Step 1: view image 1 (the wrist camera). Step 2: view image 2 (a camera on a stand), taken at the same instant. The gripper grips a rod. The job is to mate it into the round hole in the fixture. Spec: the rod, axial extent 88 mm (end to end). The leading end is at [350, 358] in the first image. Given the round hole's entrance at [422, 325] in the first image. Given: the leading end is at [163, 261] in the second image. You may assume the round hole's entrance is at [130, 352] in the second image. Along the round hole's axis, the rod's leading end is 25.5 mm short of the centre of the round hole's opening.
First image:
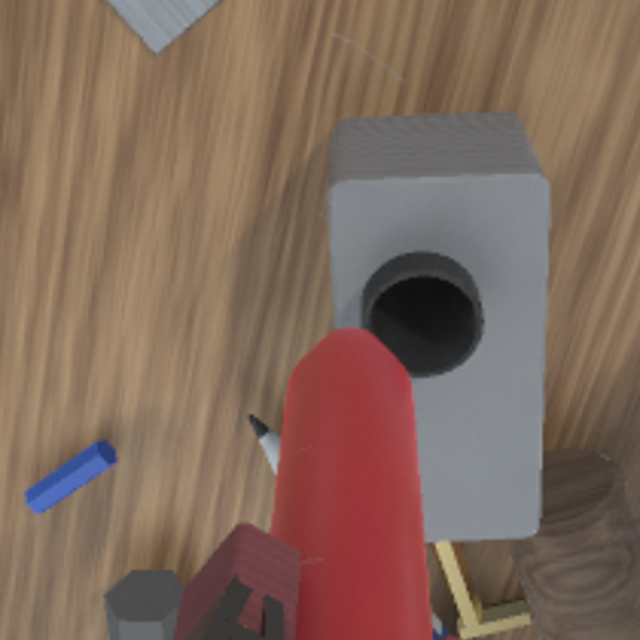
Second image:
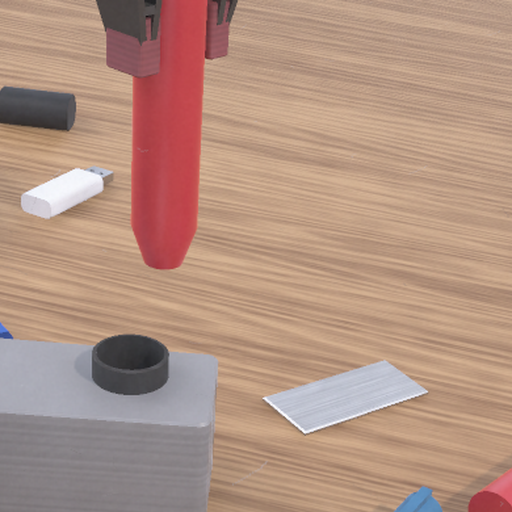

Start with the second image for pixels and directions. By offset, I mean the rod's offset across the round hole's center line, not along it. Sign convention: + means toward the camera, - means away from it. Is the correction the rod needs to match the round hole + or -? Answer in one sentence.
The correction is +.

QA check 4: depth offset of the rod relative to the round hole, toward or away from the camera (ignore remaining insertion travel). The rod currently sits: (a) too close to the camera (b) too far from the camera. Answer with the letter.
b

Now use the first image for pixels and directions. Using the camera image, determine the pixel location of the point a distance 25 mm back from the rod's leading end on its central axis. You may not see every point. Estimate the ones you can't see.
[348, 444]

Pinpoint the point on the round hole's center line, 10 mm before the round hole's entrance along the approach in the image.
[425, 351]

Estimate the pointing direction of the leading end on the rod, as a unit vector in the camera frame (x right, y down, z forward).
[0.00, -0.43, 0.90]

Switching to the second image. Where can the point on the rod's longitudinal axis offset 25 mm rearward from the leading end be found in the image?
[165, 184]

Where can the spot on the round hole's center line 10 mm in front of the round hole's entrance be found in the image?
[131, 323]

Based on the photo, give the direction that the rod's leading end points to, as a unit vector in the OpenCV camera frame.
[-0.12, 0.84, 0.53]

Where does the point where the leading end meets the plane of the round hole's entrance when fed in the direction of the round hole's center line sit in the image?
[161, 333]

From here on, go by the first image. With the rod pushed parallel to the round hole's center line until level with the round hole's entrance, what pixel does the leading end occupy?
[351, 290]
